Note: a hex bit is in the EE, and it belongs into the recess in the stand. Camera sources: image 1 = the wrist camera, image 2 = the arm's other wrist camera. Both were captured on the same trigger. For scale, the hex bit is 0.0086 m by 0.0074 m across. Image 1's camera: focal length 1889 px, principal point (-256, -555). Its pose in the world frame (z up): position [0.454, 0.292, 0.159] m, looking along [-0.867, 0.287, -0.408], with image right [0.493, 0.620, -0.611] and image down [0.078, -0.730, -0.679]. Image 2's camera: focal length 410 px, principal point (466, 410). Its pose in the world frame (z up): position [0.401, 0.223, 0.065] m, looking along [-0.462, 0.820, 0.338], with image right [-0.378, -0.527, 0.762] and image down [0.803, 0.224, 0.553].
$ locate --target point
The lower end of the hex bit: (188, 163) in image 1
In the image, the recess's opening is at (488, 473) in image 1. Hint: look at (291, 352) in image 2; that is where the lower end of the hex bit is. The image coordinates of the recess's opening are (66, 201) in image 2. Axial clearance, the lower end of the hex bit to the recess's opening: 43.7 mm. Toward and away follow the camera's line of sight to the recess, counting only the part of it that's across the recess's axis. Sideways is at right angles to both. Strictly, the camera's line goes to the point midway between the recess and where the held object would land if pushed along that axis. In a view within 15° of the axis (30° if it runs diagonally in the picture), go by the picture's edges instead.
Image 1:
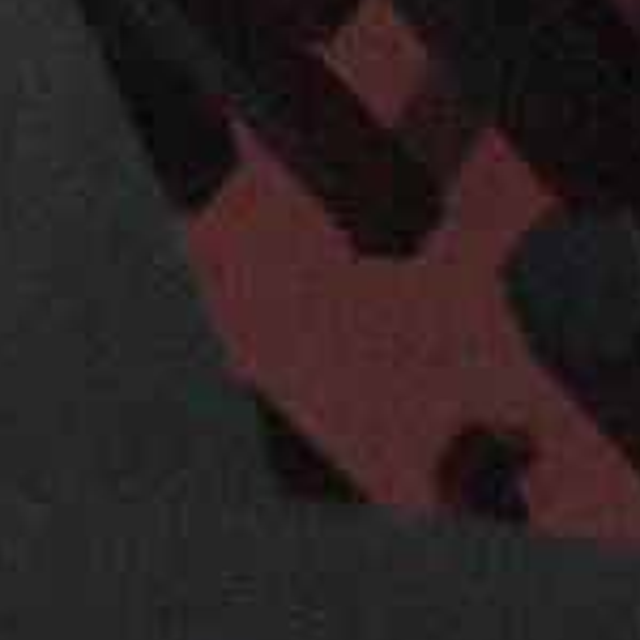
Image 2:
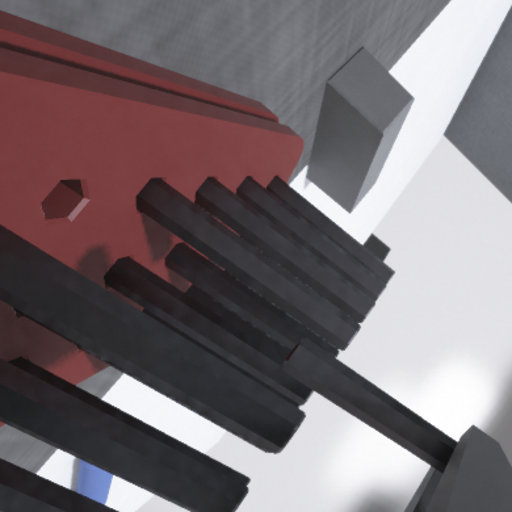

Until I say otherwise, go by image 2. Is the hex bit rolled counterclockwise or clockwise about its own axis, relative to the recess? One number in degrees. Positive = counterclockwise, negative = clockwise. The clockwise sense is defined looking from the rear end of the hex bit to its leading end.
0
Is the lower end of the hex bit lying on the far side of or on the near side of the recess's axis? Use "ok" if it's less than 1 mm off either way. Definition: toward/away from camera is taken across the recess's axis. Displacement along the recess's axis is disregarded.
ok
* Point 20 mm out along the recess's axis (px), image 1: (359, 342)
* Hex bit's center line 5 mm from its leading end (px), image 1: (148, 122)
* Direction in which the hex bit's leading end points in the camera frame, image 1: [0.61, 0.68, 0.41]
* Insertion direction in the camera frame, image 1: [0.61, 0.68, 0.41]
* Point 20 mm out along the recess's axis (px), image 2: (180, 277)
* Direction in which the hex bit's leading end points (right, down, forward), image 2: [-0.76, -0.55, -0.34]
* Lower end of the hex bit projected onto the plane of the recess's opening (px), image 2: (66, 202)
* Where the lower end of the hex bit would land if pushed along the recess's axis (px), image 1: (490, 471)
